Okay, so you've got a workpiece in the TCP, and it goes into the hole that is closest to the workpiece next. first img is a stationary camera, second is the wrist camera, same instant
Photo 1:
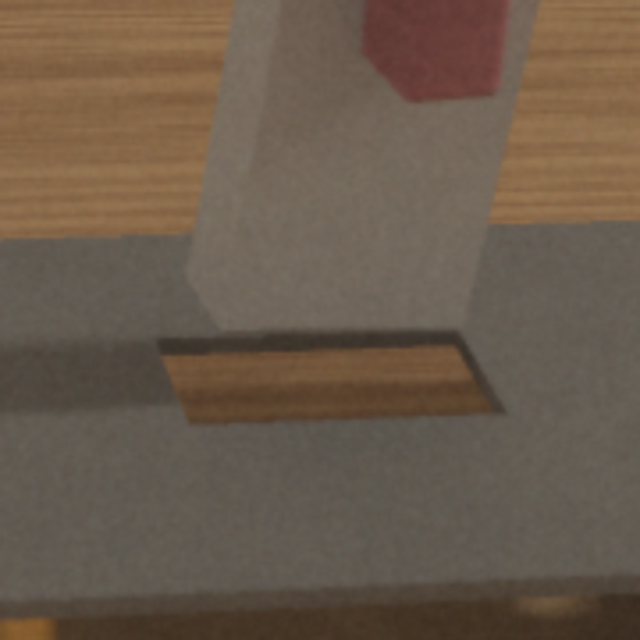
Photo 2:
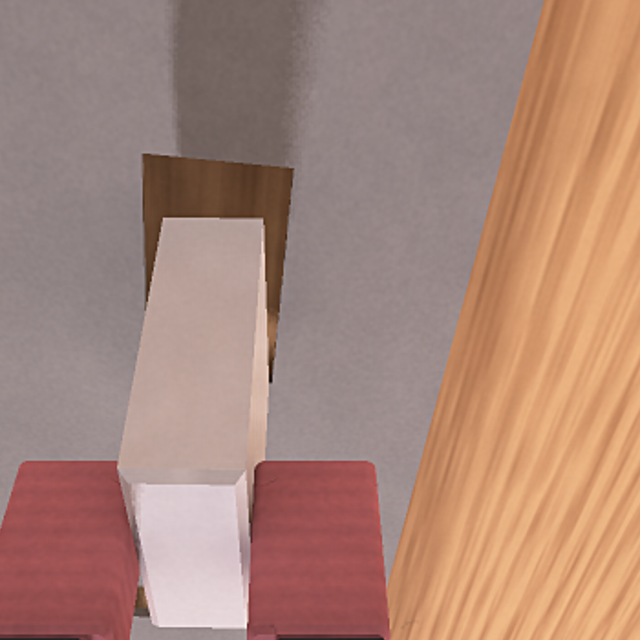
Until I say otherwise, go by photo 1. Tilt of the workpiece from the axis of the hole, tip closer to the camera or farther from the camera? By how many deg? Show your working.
If it were straight, the workpiece would be seen about 63° from end-on
It's seen about 64° from end-on
Its tail end leans 64 - 63 = 1° farther from the camera, so its tip points closer to the camera
=> Closer, 1°
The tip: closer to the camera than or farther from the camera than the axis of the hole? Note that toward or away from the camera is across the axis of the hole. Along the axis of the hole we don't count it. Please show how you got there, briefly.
Photo 1: tip at x=321, y=310, hole at x=327, y=375
Photo 2: tip at x=221, y=303, hole at x=213, y=279
Let g be the gap along the axis, d the offset away from photo 1's camera, and s the offset to the right in photo 1
s ≈ -1.1 mm
In photo 1 it looks 5.4 mm out along the axis: 0.88 g + 0.48 d = 5.4
In photo 2 it looks 1.1 mm across the axis (right is positive): 0.97 d - 0.22 s = 1.1
Solving: g = 5.7 mm, d = 0.9 mm
=> Farther
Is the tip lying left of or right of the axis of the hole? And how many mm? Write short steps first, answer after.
Tip at x=321, y=310, hole at x=327, y=375
Gap along the axis ≈ 5.7 mm
Pushed straight in, it lands at x=315, y=369
Its miss has a component of 12.9 px left
Scale that way ≈ 11.85 px/mm
Offset = 12.9 / 11.85 = 1.1 mm
=> Left, 1.1 mm
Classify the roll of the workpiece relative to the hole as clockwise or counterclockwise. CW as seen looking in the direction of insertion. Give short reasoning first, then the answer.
Across its tip, its midline runs from x=210, y=311 to x=430, y=310
Matched to the hole, that would run from x=207, y=305 to x=434, y=315
So it's rolled about 6° counterclockwise
=> Counterclockwise
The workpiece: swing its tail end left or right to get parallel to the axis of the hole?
Left
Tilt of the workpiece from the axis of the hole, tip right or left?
Left
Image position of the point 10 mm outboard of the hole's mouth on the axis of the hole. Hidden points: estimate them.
x=339, y=270
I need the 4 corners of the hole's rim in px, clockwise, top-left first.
x=154, y=338, x=457, y=328, x=507, y=413, x=188, y=425
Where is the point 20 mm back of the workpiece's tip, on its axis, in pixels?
x=366, y=93
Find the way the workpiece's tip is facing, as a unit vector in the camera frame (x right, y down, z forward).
[-0.10, 0.86, 0.50]
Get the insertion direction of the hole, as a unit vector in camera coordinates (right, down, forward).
[-0.02, 0.87, 0.50]
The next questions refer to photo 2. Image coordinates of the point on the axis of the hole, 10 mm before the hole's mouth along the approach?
x=207, y=333
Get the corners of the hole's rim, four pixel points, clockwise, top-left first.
x=141, y=153, x=294, y=168, x=272, y=383, x=146, y=372
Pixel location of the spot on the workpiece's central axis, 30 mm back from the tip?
x=196, y=526
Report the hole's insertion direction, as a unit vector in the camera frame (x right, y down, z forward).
[0.00, -0.73, 0.68]
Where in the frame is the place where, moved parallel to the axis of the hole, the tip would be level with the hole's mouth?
x=224, y=274
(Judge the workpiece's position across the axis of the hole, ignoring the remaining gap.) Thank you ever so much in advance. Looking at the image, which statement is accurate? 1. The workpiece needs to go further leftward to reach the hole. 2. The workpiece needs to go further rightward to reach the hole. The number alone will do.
1
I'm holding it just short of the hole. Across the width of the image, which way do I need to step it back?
To the left.
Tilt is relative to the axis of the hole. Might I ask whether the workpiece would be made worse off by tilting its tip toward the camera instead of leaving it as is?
Yes
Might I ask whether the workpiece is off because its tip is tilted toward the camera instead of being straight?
Yes
